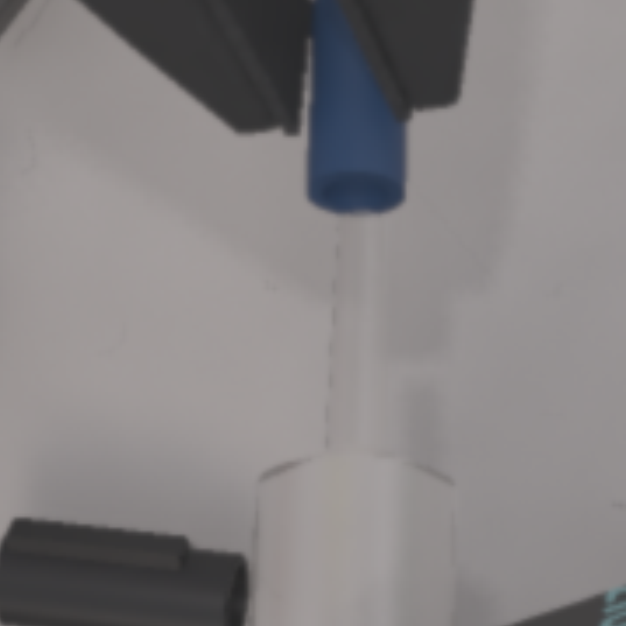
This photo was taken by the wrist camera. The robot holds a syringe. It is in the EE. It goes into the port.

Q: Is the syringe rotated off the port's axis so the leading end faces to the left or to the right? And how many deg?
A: 0°
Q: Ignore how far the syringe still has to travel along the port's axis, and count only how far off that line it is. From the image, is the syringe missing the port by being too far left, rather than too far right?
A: No
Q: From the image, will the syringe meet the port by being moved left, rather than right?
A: Yes
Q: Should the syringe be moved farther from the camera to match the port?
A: Yes
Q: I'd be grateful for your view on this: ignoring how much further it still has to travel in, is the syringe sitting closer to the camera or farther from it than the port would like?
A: closer
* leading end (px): (362, 223)
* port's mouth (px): (355, 194)
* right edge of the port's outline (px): (389, 195)
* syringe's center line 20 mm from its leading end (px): (356, 450)
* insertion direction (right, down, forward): [0.03, -0.99, 0.15]
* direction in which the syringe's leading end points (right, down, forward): [0.02, -0.99, 0.16]
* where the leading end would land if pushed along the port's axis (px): (364, 171)
